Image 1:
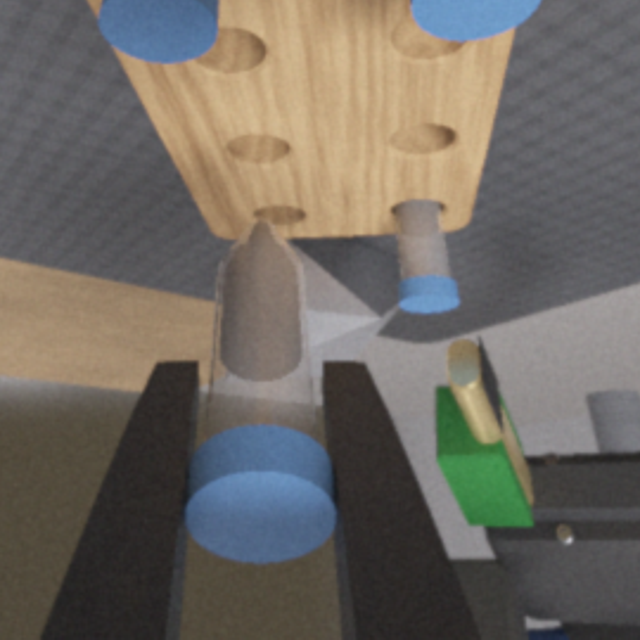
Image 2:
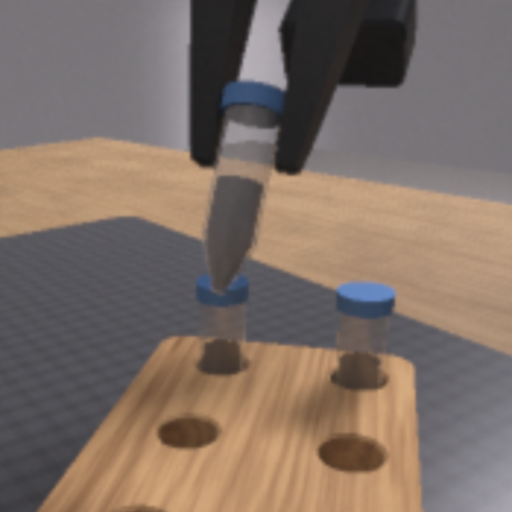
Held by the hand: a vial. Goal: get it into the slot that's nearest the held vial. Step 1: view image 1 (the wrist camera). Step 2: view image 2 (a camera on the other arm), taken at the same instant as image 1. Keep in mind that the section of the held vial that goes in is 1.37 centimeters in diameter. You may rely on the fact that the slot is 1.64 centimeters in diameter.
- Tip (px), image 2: (218, 292)
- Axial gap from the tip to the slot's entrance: 39 mm

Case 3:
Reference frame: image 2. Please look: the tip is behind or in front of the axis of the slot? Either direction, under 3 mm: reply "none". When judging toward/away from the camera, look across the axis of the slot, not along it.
none

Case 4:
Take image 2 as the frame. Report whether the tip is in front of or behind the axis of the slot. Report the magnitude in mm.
In front, 1 mm
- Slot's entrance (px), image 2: (187, 430)
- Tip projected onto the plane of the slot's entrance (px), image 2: (218, 431)
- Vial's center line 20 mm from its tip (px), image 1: (260, 311)
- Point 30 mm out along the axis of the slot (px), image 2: (185, 327)
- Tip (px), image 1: (260, 224)

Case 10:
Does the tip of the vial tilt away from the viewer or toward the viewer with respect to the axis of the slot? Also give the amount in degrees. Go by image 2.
Toward, 26 degrees
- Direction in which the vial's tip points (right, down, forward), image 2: [-0.19, 0.98, -0.03]
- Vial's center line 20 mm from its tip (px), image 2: (234, 212)

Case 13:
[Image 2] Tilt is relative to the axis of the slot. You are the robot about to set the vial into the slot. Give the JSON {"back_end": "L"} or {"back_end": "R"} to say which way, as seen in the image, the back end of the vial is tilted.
{"back_end": "R"}

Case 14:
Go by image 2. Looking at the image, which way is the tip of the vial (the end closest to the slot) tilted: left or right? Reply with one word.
left
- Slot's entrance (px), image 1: (227, 54)
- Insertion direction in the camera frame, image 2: [0.03, 0.92, 0.40]
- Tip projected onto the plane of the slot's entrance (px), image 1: (264, 47)
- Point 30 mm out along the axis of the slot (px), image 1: (219, 182)

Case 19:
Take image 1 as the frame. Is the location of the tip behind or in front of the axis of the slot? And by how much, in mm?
In front, 3 mm
